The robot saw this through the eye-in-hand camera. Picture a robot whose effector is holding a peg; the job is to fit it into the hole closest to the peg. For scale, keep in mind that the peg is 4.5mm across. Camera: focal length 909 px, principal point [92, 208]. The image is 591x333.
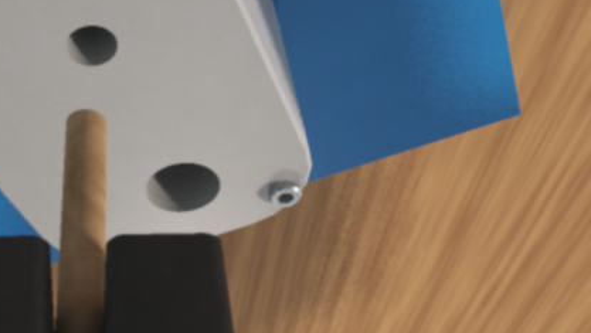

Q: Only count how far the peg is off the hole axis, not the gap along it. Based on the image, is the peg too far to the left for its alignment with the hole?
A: Yes
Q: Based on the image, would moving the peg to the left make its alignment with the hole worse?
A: Yes
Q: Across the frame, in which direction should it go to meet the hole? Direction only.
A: right
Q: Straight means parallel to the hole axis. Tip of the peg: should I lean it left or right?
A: Left.
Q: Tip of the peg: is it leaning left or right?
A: Right.
